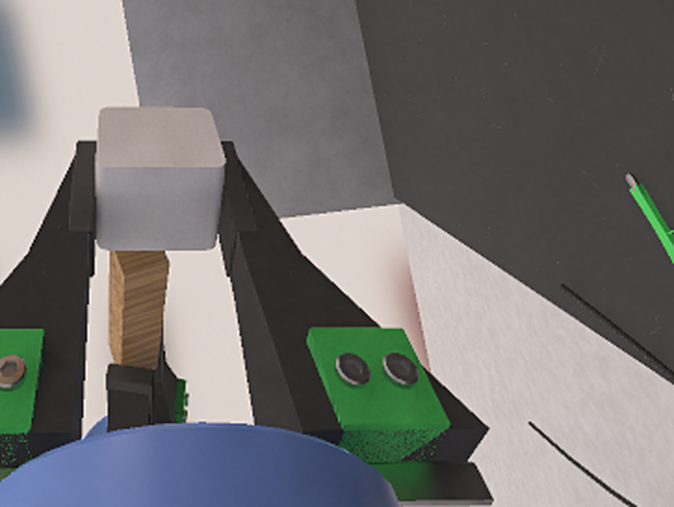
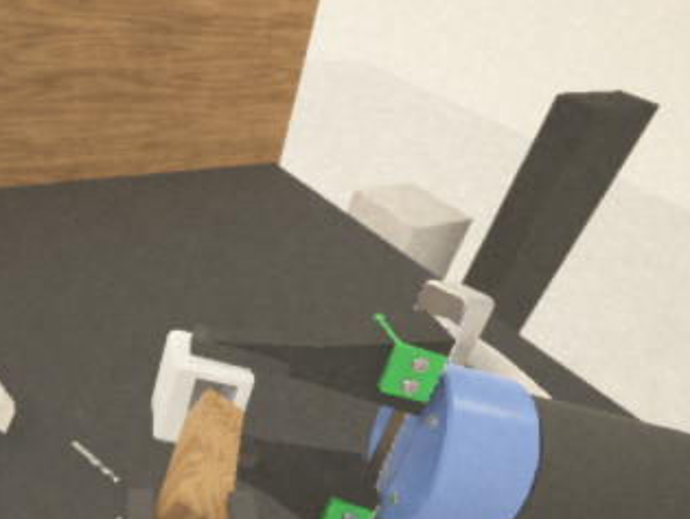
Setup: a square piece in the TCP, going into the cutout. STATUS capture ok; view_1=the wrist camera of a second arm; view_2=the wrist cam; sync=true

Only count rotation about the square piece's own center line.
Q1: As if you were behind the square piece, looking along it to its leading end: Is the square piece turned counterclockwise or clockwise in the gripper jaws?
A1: clockwise

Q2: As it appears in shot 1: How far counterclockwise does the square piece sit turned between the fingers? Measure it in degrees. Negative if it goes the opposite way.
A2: 30

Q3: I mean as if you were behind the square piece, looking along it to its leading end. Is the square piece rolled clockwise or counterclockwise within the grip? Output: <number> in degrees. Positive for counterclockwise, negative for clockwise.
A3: -30
